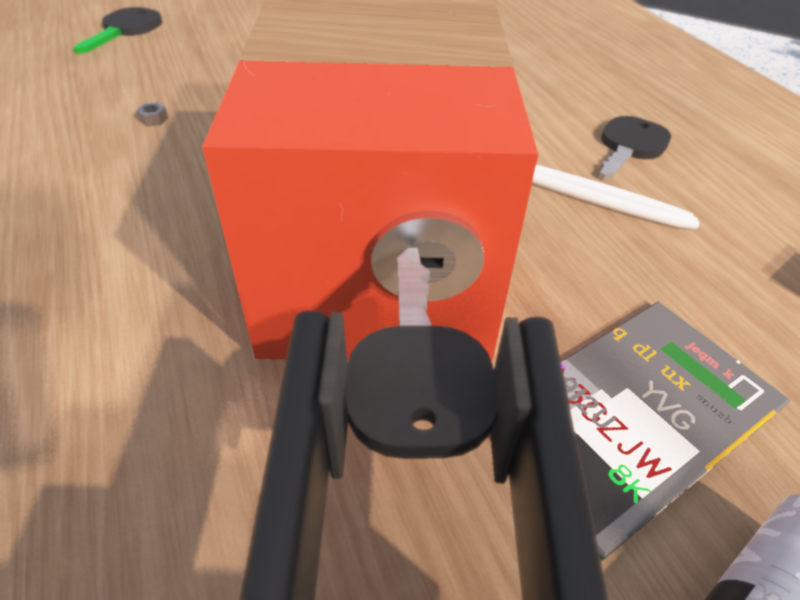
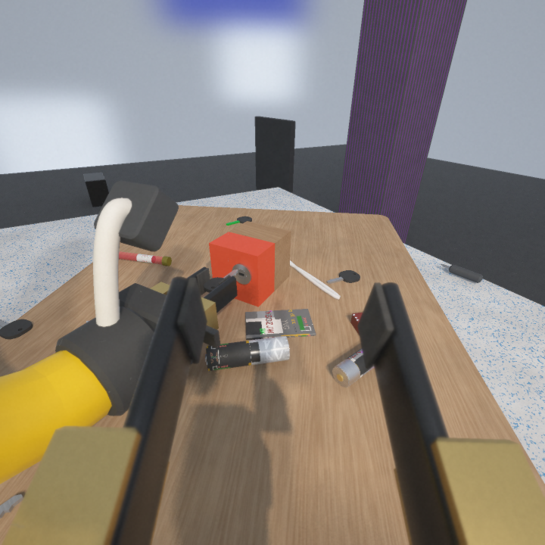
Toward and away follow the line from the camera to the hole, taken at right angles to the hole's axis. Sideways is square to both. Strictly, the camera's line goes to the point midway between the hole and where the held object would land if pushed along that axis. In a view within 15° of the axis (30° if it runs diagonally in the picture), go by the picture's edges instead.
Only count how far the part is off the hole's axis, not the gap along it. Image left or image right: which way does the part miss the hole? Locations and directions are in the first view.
Image left
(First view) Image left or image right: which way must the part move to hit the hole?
Image right
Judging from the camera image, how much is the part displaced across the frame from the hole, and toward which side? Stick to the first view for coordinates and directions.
3.1 mm toward the left
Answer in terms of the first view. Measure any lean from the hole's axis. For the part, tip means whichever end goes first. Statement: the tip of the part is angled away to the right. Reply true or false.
false
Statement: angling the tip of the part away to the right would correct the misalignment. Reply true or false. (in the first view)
true
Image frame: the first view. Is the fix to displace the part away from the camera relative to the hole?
Yes
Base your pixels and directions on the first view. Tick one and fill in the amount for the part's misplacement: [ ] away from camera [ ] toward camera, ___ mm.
Toward camera, 4.8 mm
